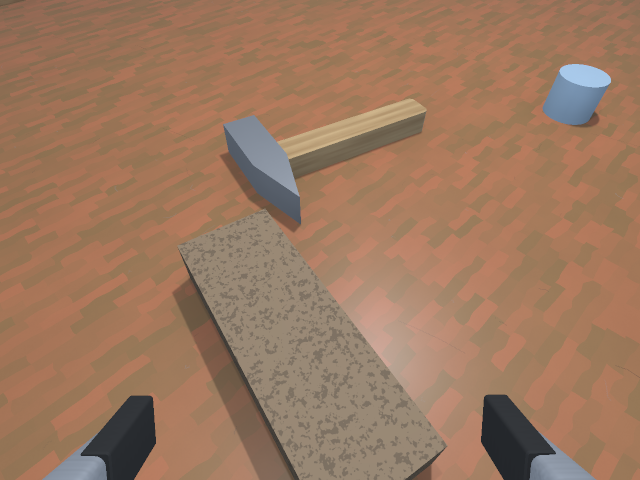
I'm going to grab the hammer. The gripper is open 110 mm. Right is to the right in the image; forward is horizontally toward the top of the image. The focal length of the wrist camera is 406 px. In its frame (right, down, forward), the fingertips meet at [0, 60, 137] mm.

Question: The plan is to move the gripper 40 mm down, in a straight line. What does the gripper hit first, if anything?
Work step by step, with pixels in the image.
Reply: Path of the gripper's tip: [318, 419] to [318, 450]
Height above the table: 88 mm to 48 mm
Nothing is in the way.
Answer: Nothing

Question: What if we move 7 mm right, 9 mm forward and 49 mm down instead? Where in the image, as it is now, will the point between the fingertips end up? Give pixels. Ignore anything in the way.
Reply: [335, 433]

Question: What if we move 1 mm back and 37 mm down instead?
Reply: [318, 450]

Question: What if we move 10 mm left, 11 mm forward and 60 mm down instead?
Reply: [296, 436]
